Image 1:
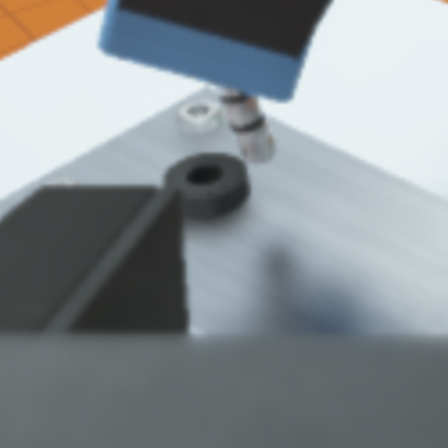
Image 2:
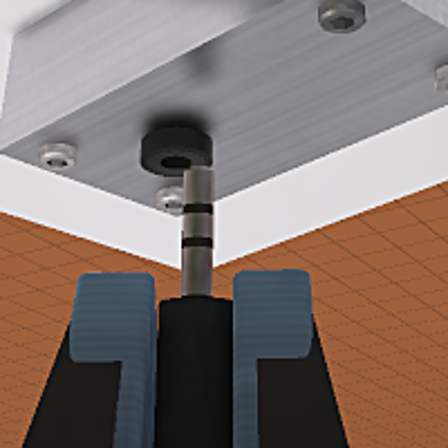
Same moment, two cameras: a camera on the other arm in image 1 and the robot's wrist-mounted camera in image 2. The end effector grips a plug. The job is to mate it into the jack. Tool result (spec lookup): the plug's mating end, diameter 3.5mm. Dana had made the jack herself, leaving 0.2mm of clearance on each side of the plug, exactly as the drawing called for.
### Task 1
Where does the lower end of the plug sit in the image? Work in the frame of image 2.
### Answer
(198, 168)
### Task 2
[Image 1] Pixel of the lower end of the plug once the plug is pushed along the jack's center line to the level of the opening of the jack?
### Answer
(267, 185)
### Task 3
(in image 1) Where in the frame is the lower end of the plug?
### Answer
(261, 157)
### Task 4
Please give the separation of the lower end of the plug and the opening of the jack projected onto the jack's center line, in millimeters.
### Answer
3.5 mm
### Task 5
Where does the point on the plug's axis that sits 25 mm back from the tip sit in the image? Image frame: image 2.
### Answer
(194, 420)
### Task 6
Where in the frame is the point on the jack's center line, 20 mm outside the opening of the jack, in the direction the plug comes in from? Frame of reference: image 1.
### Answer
(170, 7)
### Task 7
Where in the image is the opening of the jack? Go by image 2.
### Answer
(176, 162)
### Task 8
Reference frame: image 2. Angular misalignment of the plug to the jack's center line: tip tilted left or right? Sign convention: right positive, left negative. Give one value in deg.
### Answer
0
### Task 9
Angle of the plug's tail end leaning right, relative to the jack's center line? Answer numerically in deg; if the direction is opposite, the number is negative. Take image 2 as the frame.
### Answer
0
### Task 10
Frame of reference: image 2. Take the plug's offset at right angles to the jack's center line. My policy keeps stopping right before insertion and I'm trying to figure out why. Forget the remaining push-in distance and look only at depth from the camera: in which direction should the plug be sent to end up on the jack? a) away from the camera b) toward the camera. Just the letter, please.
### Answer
a
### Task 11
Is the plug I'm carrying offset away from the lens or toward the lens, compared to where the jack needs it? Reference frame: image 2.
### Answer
It's offset toward the lens.
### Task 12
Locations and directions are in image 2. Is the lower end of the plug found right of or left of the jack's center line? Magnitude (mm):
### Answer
Right, 2.7 mm
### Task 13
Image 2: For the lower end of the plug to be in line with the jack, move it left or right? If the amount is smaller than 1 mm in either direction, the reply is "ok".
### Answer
Left
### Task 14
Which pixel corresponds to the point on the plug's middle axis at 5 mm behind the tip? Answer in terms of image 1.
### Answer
(246, 117)
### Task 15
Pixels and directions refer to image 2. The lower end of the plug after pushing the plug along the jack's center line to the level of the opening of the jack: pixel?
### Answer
(199, 138)
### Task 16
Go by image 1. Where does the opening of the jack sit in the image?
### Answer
(205, 175)
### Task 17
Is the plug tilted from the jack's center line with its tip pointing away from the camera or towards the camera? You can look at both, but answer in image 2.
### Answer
Towards
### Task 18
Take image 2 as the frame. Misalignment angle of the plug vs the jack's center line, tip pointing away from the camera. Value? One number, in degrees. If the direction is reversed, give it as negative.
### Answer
-10
